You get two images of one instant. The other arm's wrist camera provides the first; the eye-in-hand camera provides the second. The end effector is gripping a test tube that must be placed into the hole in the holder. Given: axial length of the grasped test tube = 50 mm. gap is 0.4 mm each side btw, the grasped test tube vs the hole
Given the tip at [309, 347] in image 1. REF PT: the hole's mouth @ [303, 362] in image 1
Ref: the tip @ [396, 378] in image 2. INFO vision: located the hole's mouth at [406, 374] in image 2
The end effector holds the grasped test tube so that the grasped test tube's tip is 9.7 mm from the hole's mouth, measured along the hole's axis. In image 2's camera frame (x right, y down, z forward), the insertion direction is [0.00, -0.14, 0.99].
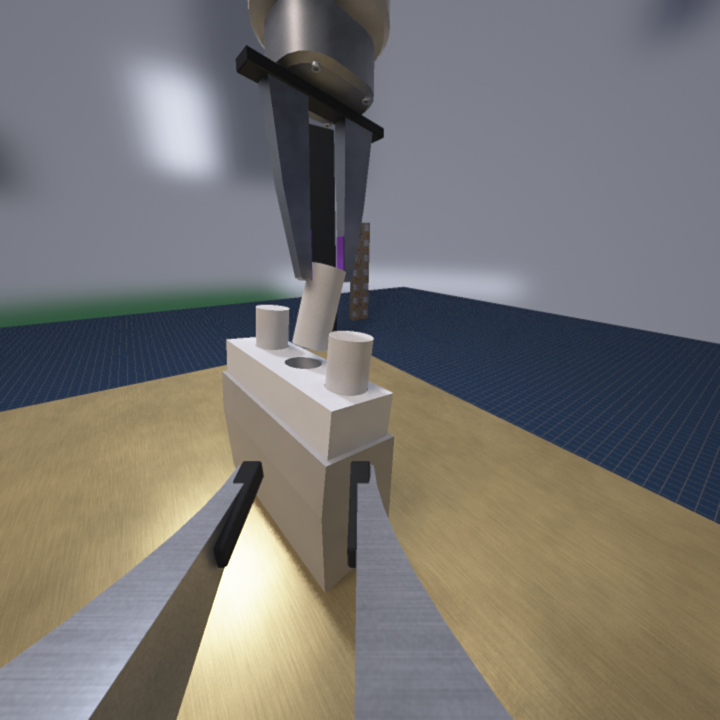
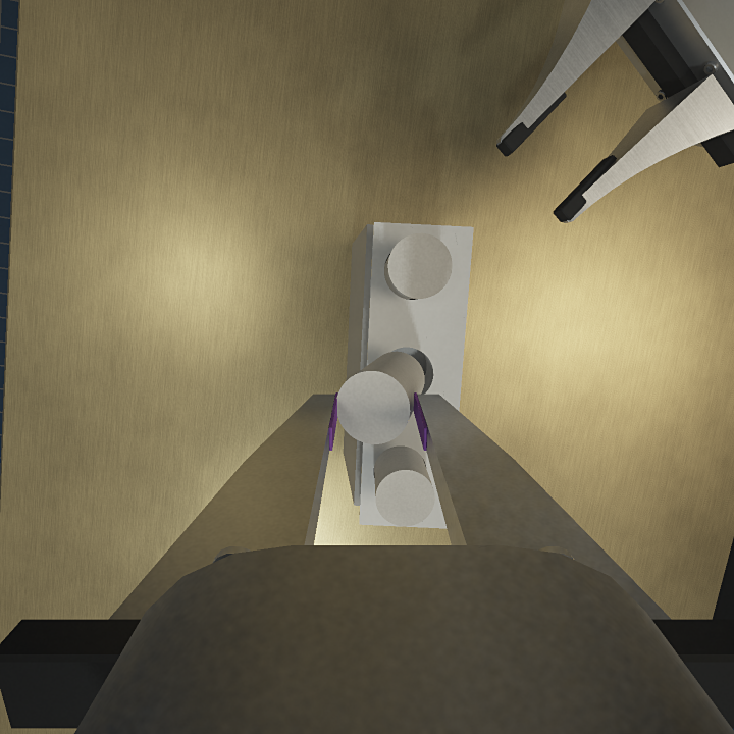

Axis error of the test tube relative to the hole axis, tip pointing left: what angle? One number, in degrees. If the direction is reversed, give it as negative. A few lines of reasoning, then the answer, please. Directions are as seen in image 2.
Tip at [396, 378]
50 mm back along its center line: [372, 407]
If it were straight, that would be at [407, 407]
The difference has a component of 34.6 px left
At about 3.33 px/mm, that's 34.6 / 3.33 = 10.4 mm
Its back end leans asin(10.4 / 50) = 12° that way, so its tip points right
Answer: -12
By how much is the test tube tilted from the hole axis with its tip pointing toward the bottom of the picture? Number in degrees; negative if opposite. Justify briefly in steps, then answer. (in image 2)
Tip at [396, 378]
50 mm back along its center line: [372, 407]
If it were straight, that would be at [407, 407]
The difference has a component of 1.4 px toward the bottom of the picture
At about 3.26 px/mm, that's 1.4 / 3.26 = 0.4 mm
Its back end leans asin(0.4 / 50) = 0° that way
Answer: 0
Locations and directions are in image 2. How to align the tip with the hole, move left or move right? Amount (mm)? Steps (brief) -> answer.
Tip at [396, 378], hole at [406, 374]
Gap along the axis ≈ 9.7 mm
Pushed straight in, it lands at [395, 375]
Its miss has a component of 10.7 px left
Scale that way ≈ 2.35 px/mm
Offset = 10.7 / 2.35 = 4.6 mm
Answer: Right, 4.6 mm
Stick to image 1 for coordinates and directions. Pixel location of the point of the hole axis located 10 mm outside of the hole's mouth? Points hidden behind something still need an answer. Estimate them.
[304, 347]
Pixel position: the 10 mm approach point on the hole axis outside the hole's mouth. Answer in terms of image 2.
[408, 378]
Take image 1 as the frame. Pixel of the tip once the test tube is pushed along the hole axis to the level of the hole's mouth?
[309, 361]
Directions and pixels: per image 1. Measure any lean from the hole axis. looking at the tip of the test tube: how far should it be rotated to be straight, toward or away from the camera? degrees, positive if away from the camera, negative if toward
+7°
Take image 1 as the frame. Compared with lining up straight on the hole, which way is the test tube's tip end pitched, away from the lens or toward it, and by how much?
Toward the lens, 7°
